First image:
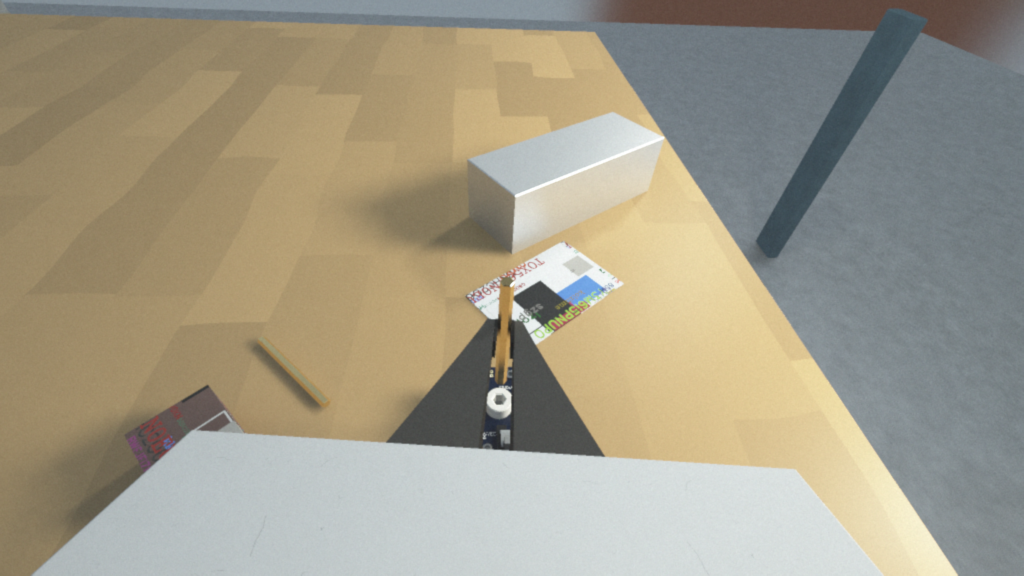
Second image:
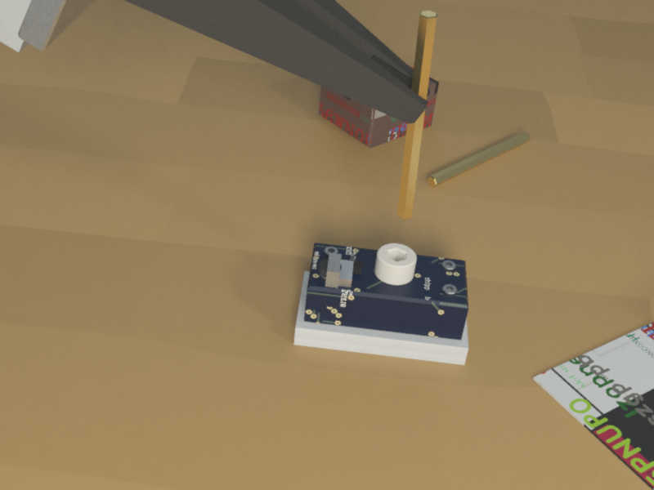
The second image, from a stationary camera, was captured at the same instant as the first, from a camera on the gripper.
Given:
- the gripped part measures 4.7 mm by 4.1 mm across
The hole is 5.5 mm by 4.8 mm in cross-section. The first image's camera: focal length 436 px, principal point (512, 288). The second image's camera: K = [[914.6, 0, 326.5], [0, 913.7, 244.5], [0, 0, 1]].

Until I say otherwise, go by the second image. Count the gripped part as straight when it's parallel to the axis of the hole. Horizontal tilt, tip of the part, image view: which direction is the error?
Right
